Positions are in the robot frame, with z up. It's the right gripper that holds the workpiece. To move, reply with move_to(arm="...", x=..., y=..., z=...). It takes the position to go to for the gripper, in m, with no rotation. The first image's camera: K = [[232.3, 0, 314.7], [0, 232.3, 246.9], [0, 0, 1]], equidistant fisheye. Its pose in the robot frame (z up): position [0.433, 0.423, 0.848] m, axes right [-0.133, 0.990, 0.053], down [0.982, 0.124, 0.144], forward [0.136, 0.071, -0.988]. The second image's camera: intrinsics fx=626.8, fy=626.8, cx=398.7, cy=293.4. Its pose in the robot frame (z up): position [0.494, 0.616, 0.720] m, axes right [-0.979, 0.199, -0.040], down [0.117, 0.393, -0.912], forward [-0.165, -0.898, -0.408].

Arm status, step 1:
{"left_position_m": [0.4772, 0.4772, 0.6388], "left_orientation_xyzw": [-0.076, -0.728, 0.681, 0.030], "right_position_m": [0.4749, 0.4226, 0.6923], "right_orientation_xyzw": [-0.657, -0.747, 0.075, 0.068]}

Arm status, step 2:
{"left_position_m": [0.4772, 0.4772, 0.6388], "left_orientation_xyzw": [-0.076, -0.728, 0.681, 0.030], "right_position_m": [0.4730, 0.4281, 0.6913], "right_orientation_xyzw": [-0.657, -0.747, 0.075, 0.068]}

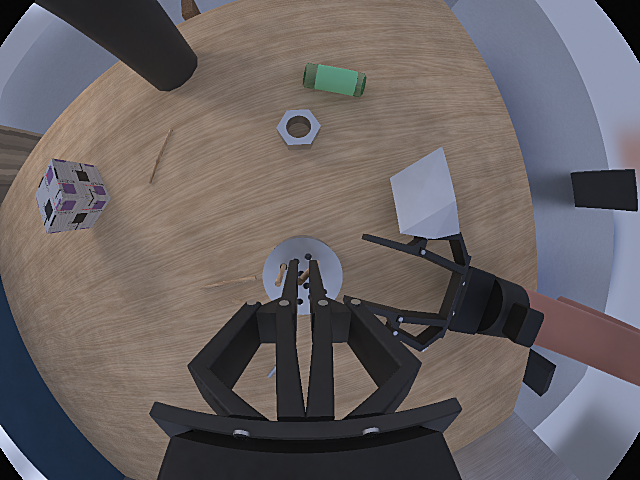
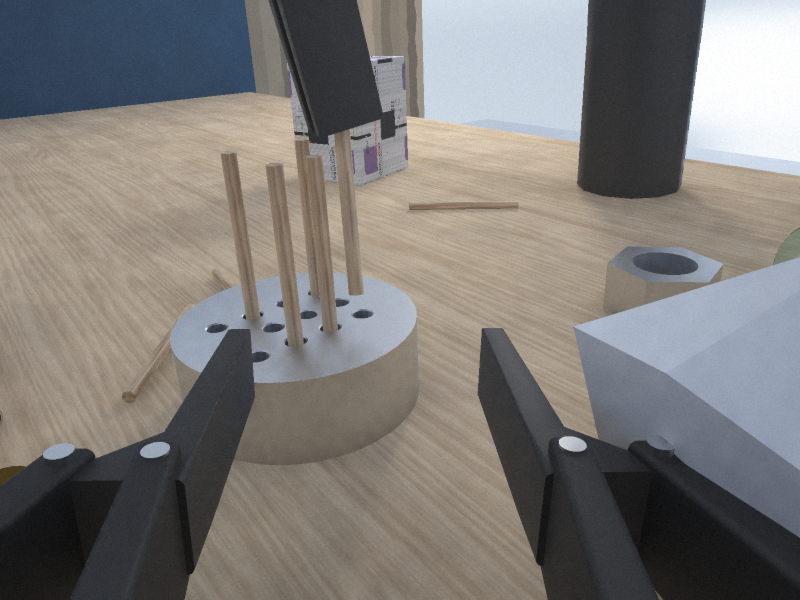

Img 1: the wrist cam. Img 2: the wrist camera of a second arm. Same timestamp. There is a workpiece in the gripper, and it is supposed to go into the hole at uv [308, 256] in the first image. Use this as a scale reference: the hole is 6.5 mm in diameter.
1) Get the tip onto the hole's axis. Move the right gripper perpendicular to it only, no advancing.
move_to(arm="right", x=0.4706, y=0.4198, z=0.6913)

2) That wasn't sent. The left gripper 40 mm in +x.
move_to(arm="left", x=0.5172, y=0.4772, z=0.6388)
